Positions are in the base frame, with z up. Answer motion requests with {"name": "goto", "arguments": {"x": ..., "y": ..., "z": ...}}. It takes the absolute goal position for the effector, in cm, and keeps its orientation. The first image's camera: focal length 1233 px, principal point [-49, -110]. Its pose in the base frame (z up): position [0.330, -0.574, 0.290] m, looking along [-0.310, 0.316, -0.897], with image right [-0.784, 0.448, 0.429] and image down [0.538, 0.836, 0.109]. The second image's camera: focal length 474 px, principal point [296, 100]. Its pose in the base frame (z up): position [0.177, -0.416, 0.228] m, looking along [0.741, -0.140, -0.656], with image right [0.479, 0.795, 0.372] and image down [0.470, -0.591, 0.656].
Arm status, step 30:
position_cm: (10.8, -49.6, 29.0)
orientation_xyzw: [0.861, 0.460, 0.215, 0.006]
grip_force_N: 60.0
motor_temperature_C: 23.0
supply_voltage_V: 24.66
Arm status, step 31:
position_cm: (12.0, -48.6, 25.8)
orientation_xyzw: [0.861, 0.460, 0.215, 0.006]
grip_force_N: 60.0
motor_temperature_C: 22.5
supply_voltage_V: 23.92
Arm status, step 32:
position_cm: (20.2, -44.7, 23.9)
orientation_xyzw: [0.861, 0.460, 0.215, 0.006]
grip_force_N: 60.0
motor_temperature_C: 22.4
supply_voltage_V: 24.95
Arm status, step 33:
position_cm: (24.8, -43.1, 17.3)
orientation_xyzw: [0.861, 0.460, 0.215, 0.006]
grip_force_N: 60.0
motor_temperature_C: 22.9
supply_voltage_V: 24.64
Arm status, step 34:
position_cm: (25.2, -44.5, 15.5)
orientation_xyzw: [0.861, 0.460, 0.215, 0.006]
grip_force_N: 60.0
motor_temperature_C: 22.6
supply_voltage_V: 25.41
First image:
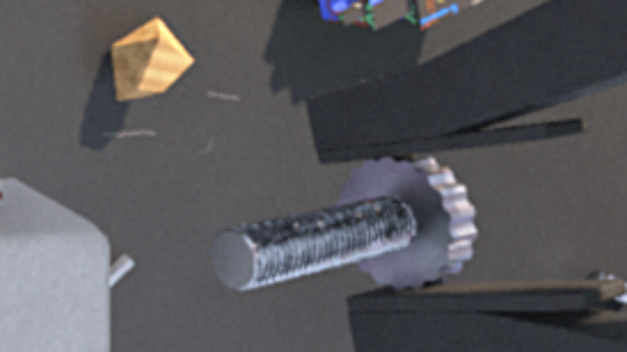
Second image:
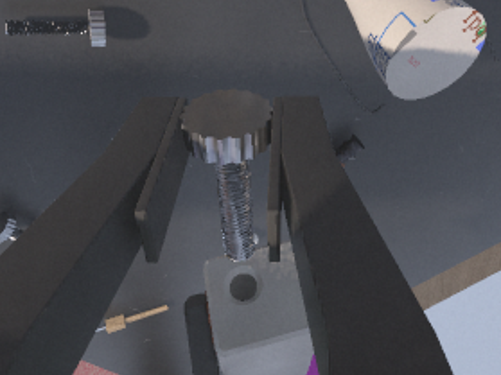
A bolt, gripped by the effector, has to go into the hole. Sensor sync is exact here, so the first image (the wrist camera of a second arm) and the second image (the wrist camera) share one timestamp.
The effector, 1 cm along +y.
{"name": "goto", "arguments": {"x": 25.2, "y": -43.5, "z": 15.5}}
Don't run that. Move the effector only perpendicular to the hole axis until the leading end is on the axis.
{"name": "goto", "arguments": {"x": 25.2, "y": -44.5, "z": 15.5}}
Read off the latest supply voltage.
25.41 V
